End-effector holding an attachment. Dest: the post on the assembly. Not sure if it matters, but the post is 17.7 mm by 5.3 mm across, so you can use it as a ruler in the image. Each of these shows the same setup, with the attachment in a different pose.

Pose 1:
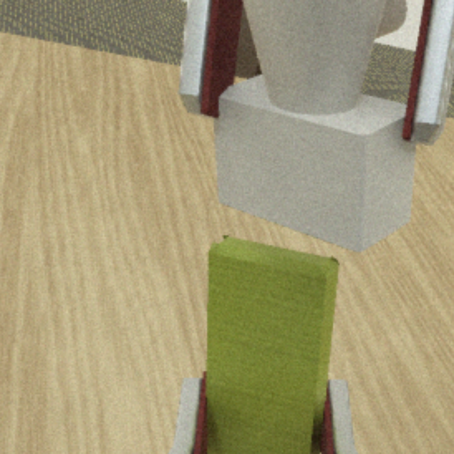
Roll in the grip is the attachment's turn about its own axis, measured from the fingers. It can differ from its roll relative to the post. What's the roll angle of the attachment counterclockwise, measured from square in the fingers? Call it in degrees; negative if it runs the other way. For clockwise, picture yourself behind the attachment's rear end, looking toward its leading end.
-25
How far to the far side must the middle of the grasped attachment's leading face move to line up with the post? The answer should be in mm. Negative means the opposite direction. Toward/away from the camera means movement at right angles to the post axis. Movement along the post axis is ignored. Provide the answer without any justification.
3.7
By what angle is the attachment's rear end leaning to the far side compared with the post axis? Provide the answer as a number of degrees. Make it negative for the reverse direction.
-5
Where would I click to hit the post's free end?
(274, 250)
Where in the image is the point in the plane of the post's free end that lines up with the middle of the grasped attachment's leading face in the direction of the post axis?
(307, 263)
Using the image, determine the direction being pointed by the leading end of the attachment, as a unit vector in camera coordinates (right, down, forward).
[0.02, 0.80, 0.60]

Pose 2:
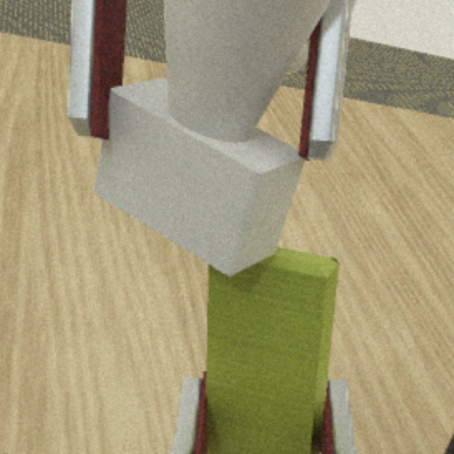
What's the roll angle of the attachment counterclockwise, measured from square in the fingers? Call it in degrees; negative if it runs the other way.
-25
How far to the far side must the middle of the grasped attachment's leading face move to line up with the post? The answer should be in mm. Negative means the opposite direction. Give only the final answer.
0.4
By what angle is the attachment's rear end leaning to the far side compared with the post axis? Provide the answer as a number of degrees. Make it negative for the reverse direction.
-7
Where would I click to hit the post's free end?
(274, 250)
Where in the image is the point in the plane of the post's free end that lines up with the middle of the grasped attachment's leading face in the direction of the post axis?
(184, 248)
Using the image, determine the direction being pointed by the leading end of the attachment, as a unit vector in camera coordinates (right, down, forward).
[-0.27, 0.75, 0.60]

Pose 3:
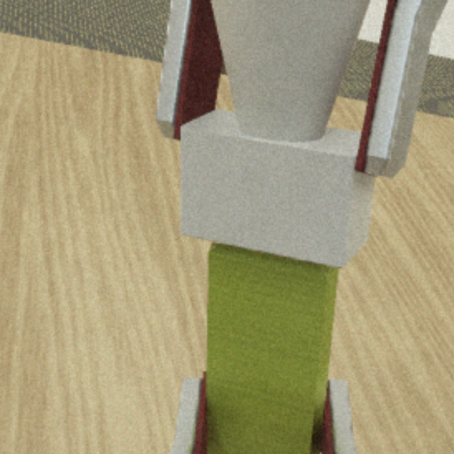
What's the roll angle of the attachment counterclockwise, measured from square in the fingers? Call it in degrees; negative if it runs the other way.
0
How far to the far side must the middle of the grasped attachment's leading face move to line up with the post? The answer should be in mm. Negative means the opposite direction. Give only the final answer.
0.0
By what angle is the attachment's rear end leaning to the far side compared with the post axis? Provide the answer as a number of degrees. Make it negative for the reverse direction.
0
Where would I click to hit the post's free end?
(274, 250)
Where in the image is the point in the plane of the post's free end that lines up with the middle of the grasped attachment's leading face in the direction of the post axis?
(274, 250)
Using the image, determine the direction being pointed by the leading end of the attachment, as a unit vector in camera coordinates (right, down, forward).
[-0.05, 0.85, 0.53]

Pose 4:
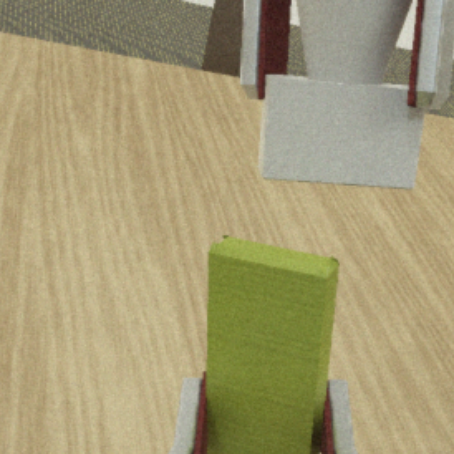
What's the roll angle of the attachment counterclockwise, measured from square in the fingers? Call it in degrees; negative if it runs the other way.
27
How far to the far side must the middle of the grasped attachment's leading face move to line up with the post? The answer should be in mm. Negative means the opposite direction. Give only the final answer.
-22.6
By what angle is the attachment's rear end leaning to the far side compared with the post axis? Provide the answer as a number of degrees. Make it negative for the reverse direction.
9
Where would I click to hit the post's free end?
(274, 250)
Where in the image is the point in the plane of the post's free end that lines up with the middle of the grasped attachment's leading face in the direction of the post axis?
(332, 200)
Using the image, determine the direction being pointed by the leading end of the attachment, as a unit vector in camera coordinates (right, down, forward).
[-0.08, 0.92, 0.39]

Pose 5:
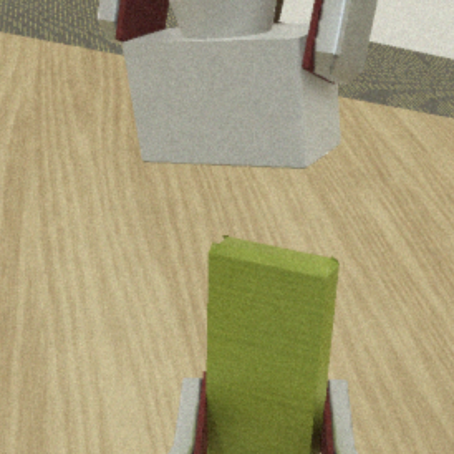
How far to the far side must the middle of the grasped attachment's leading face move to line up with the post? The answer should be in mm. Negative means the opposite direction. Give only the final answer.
1.5
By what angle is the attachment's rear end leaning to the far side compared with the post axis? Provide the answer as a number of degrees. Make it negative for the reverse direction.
2
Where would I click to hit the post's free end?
(274, 250)
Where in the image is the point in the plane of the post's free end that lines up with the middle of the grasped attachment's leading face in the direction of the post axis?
(237, 252)
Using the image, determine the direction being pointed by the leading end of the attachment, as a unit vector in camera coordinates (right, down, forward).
[0.09, 0.86, 0.50]

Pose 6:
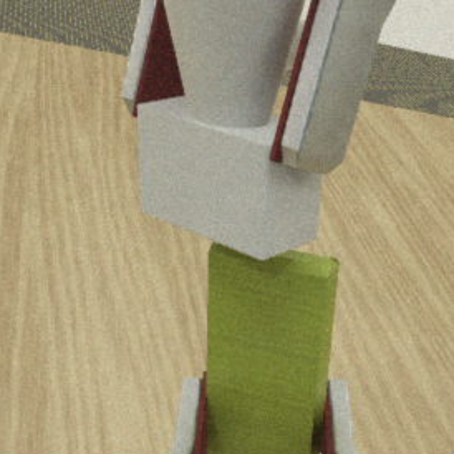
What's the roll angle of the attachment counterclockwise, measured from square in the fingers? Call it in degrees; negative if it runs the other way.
0
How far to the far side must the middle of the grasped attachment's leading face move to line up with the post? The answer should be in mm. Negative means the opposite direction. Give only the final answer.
-0.6
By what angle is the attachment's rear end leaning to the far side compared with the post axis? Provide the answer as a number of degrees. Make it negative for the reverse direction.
0
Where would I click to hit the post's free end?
(274, 250)
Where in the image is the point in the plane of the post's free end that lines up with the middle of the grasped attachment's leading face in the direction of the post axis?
(225, 246)
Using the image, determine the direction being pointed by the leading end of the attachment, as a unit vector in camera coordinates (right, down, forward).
[-0.05, 0.85, 0.53]

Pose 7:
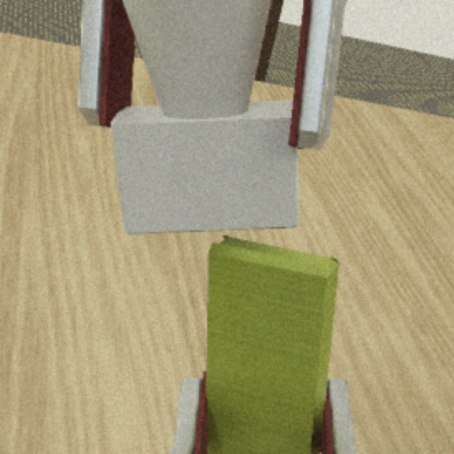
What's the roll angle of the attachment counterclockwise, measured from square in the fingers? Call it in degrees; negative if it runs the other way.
12
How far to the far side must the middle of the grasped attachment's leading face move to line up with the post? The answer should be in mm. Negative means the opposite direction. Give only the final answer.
-3.8
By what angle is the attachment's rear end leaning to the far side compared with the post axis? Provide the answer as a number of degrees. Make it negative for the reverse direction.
2
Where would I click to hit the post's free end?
(274, 250)
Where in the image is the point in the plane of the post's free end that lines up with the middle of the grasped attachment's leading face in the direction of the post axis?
(213, 237)
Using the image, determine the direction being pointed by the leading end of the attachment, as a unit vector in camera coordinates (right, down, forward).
[0.03, 0.87, 0.49]
